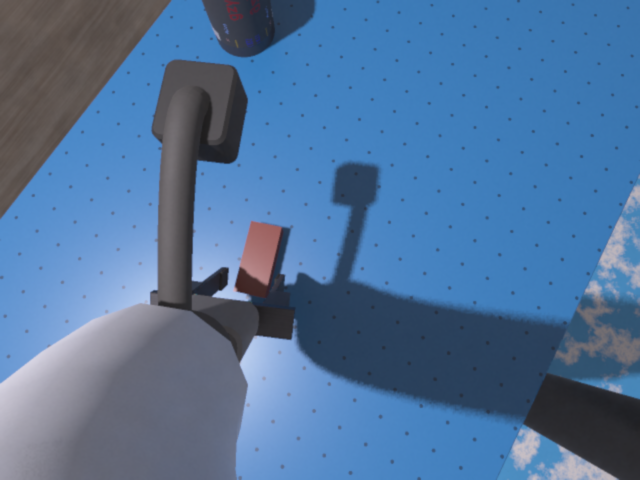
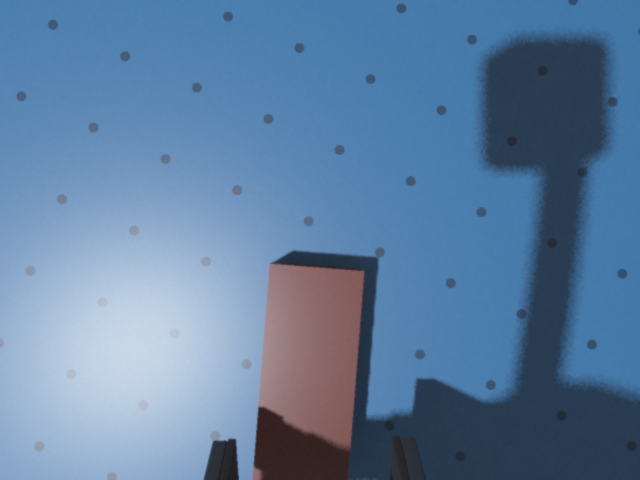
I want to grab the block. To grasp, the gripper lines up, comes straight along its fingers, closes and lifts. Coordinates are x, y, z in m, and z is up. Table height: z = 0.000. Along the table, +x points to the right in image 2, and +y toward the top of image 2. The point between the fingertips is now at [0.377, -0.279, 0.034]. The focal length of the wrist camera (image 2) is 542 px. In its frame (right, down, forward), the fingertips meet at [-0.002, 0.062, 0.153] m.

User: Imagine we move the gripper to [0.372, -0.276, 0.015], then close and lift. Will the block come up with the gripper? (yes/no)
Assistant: yes

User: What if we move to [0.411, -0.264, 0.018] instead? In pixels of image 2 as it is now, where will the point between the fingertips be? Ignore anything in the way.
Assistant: [424, 390]

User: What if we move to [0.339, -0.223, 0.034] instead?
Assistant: [178, 260]
